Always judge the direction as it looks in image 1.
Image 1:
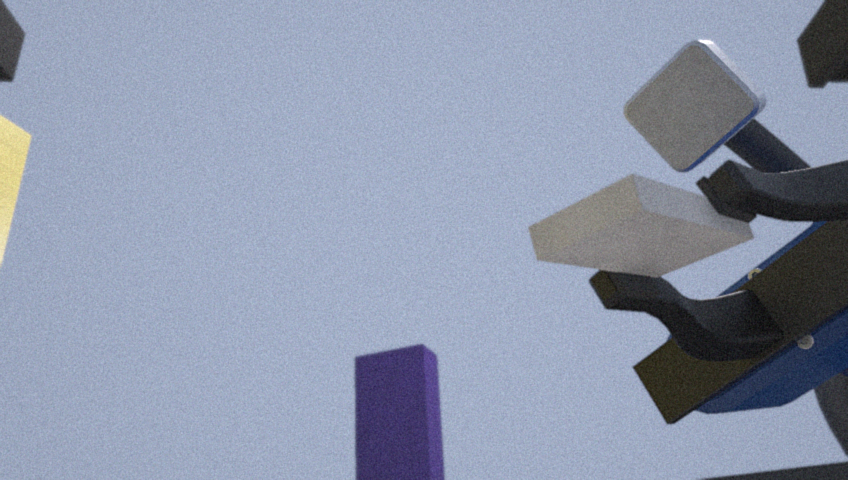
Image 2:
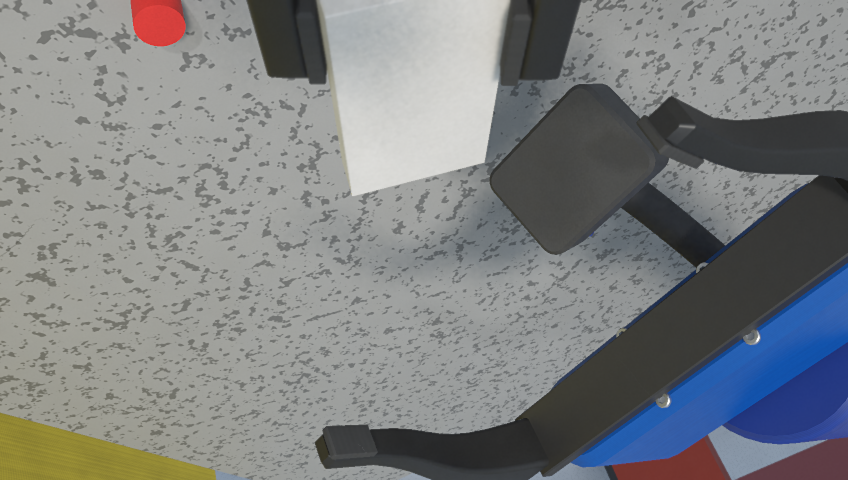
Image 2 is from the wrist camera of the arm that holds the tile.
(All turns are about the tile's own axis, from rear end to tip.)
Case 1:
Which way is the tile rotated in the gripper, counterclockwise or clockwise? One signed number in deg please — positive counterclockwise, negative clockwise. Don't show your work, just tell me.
-17
